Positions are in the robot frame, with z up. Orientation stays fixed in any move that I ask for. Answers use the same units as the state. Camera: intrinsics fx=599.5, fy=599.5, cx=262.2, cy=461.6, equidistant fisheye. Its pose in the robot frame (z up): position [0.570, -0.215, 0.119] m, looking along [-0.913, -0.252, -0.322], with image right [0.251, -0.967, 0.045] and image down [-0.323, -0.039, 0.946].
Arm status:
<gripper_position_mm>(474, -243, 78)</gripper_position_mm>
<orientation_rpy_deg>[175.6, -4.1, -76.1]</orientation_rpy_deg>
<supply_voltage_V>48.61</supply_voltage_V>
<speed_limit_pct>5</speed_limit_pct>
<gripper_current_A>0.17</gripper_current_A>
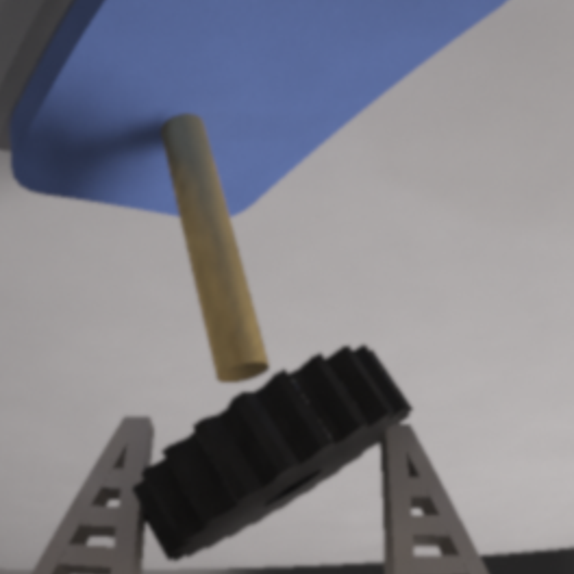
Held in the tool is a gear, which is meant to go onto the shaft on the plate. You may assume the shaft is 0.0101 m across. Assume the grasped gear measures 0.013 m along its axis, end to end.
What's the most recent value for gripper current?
0.17 A

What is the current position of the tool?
(474, -243, 78)
